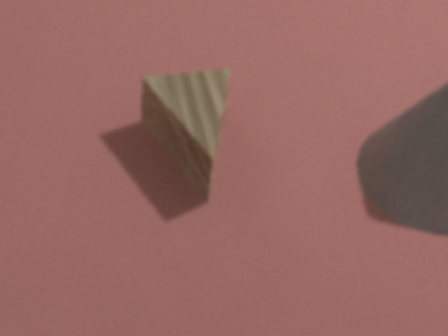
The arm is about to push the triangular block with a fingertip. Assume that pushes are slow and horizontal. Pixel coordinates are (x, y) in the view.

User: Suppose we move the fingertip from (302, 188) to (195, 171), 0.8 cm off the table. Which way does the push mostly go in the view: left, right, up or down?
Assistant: left

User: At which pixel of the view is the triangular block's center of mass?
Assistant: (193, 122)

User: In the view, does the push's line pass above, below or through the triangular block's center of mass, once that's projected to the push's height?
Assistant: Below it

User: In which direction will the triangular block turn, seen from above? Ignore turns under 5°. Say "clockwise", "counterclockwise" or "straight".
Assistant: clockwise
